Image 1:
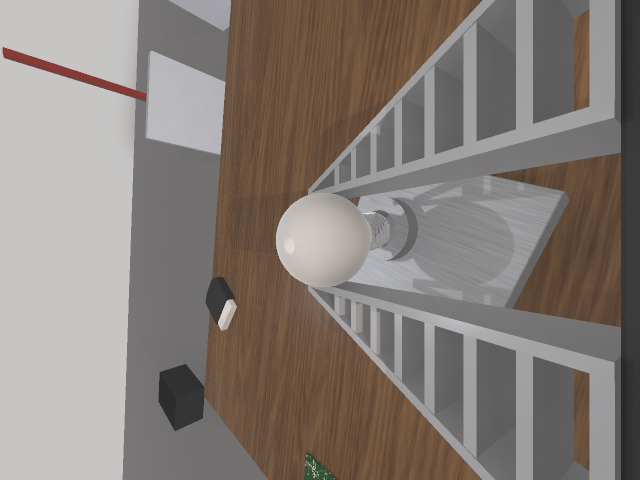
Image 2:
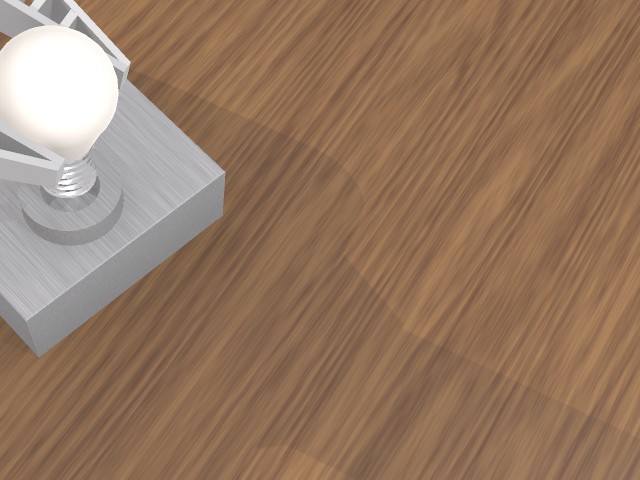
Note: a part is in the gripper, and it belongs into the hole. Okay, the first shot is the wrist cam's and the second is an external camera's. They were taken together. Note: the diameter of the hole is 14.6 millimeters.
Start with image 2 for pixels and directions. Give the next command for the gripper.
Tilt the part's back end 7° closer to the camera, pivoting on its leading end. Move the part 0.8 mm closer to the camera. Then guide it straight in.
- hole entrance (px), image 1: (377,228)
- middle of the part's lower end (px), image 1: (374,230)
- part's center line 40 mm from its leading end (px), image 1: (301,244)
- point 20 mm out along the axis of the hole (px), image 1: (345,227)
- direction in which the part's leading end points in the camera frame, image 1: [0.65, -0.12, 0.75]
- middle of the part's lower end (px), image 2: (68,177)
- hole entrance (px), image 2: (70,186)
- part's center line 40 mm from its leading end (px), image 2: (49,58)
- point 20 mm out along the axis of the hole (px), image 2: (61,141)
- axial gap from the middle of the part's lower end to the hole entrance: 2.9 mm
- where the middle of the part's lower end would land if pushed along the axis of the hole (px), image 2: (69,183)
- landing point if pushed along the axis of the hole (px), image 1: (378,230)
